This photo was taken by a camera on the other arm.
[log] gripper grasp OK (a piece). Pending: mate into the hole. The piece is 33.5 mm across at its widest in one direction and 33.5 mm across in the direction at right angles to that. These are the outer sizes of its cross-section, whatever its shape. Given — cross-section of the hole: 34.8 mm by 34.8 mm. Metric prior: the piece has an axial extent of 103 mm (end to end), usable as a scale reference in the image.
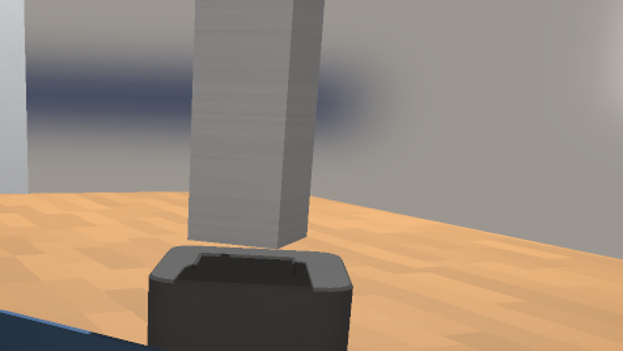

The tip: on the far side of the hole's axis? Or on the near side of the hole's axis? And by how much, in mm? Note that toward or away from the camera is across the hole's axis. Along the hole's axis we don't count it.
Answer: Unclear from this view: somewhere between 6 mm to the near side and 6 mm to the far side. I'd look again from closer, or from another side.
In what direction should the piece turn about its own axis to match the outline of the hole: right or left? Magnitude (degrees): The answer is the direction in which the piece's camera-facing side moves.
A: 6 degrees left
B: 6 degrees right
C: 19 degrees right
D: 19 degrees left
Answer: C
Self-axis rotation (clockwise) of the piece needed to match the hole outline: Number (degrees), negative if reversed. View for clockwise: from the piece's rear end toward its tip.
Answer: -19
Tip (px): (248, 238)
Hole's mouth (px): (245, 263)
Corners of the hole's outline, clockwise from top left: (201, 253), (292, 257), (293, 275), (192, 269)
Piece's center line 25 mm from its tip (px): (252, 168)
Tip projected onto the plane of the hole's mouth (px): (247, 262)
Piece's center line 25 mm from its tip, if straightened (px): (252, 168)
